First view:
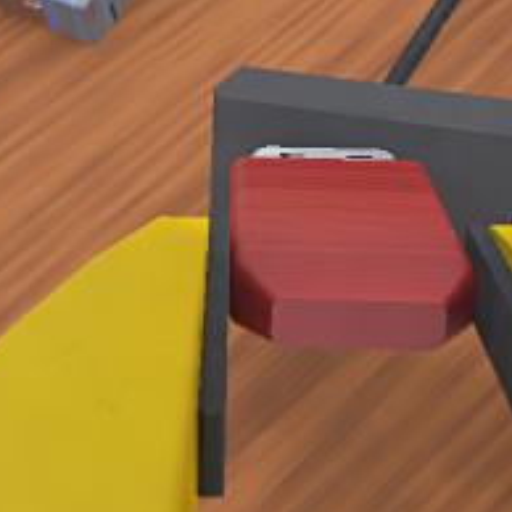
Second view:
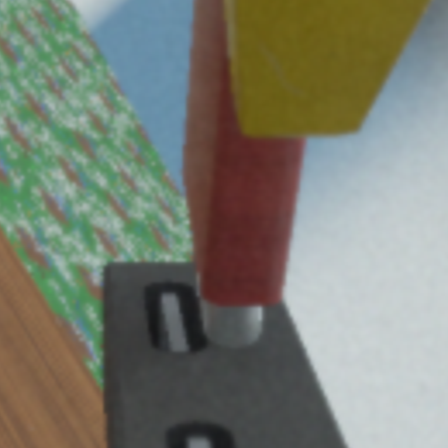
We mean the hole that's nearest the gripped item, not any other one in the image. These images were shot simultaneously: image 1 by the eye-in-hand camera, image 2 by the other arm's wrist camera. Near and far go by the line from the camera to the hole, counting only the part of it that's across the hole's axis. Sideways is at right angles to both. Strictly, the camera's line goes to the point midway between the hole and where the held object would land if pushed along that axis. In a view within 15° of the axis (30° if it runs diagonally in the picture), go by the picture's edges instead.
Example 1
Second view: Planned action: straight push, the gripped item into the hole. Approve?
No. Swing the gripped item's rear end 2° left and 17° farther from the camera, pivoting on its tip. Shift the gripped item 5.6 mm left and 0.9 mm closer to the camera. Then guide it straight in.
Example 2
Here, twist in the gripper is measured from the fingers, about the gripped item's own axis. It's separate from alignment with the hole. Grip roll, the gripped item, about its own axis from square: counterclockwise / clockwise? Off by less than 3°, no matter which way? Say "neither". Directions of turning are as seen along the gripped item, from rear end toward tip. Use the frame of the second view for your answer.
neither
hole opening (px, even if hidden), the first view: (326, 193)
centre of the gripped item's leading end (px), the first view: (322, 166)
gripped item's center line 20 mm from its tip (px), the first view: (335, 222)
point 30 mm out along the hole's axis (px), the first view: (276, 278)
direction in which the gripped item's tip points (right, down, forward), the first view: [0.03, -0.32, 0.95]
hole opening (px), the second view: (174, 315)
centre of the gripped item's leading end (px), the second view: (223, 286)
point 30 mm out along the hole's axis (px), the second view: (183, 54)
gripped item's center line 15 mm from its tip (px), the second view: (235, 177)
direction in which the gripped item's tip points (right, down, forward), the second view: [-0.01, 0.73, 0.69]
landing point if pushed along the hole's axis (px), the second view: (222, 314)
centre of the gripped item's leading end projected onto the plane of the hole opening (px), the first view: (327, 159)
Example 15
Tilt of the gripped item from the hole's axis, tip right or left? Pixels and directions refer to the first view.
left
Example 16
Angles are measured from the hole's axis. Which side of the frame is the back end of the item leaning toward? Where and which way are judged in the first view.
Right
